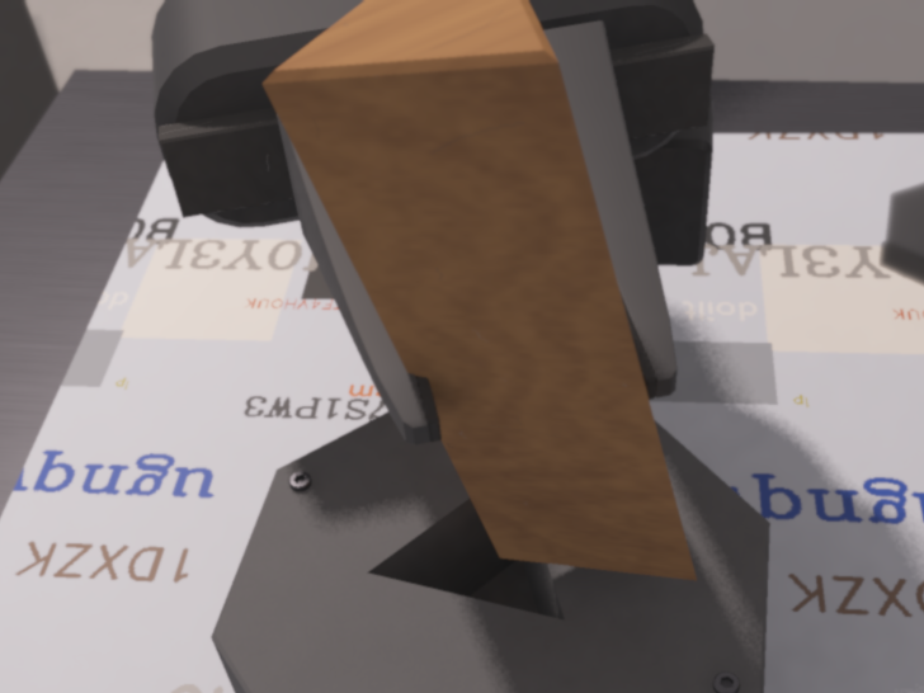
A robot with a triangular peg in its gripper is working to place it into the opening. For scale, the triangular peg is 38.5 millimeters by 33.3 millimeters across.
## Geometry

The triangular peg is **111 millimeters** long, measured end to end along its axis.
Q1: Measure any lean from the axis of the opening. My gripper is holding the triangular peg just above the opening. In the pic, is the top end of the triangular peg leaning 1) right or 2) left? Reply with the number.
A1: 2
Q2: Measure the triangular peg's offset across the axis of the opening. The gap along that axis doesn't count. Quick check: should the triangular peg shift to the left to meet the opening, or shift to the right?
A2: It should shift to the left.
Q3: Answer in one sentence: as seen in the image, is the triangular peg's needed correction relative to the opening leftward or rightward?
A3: Its needed correction is leftward.
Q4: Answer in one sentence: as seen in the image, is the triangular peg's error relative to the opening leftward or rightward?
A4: Its error is rightward.
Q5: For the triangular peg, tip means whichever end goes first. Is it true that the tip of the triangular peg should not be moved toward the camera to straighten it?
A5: No
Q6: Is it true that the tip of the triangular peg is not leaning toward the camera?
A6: Yes
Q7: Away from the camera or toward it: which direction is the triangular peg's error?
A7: Toward the camera.
